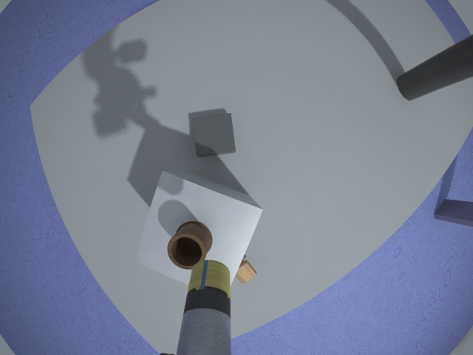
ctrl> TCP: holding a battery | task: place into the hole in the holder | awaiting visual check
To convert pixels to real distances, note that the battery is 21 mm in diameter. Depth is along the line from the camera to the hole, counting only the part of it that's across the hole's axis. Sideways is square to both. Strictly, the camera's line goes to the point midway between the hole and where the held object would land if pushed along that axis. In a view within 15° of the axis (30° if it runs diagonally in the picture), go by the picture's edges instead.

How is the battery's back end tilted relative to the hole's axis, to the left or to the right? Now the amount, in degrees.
7 deg right
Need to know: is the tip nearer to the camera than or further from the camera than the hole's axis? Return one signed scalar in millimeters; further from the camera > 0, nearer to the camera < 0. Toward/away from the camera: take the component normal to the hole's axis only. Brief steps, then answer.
Tip at x=210, y=273, hole at x=186, y=252
Gap along the axis ≈ 41.2 mm
Pushed straight in, it lands at x=216, y=248
Its miss has a component of 14.9 px nearer to the camera
Scale that way ≈ 1.21 px/mm
Offset = 14.9 / 1.21 = 12.3 mm
Answer: -12.3
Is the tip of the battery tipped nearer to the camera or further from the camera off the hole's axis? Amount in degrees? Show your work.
If it were straight, the battery would be seen about 28° from end-on
It's seen about 46° from end-on
Its back end leans 46 - 28 = 18° further from the camera, so its tip points nearer to the camera
Answer: 18 deg nearer
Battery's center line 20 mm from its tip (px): x=208, y=301
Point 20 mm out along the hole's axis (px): x=180, y=262
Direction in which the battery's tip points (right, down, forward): [-0.03, -0.32, 0.95]
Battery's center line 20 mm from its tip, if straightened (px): x=206, y=292
